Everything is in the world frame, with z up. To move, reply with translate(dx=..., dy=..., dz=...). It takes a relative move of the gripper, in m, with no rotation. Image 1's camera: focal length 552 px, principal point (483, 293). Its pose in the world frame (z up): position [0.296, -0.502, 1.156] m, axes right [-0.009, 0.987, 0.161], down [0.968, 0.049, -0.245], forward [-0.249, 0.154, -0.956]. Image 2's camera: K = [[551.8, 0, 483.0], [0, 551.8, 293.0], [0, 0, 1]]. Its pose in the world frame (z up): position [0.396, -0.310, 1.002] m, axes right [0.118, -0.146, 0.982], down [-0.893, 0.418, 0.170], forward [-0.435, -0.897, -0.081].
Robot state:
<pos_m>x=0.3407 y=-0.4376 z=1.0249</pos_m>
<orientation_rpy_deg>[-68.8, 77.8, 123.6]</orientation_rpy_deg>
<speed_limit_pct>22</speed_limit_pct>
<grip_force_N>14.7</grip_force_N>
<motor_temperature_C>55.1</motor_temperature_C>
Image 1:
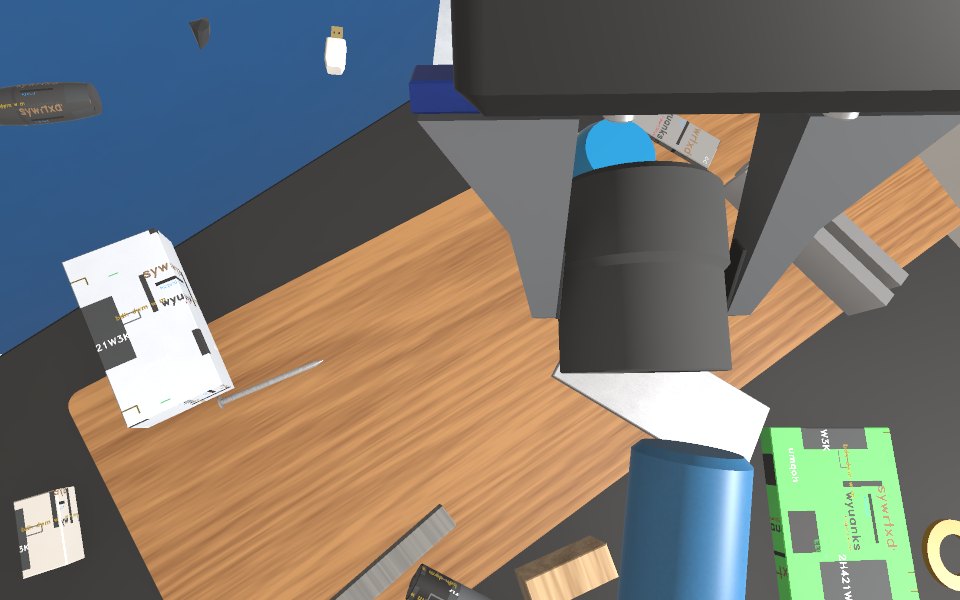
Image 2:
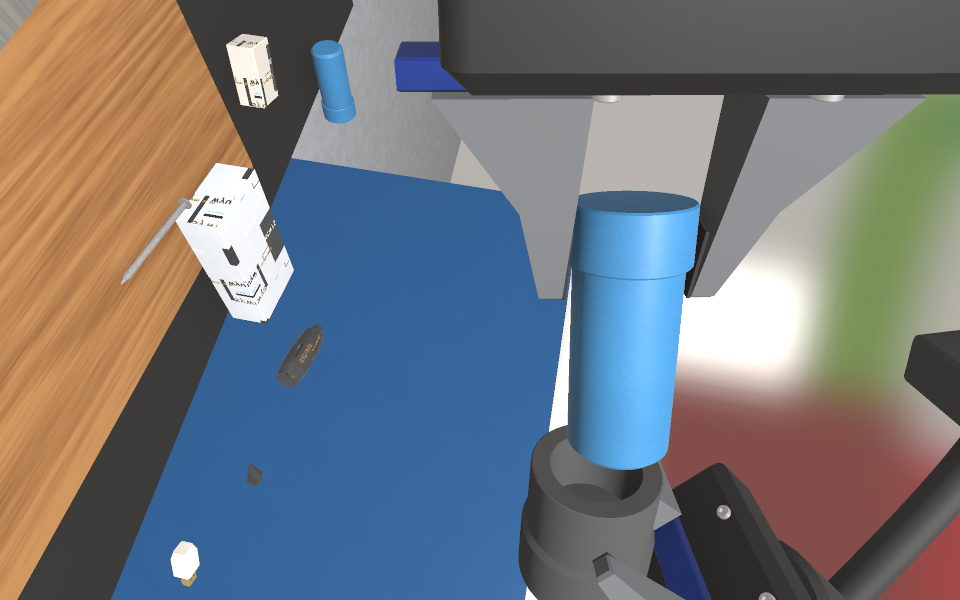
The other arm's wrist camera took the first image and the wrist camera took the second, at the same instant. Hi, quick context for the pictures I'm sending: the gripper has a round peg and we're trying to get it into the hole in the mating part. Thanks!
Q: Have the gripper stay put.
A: translate(dx=0.0000, dy=0.0000, dz=0.0000)
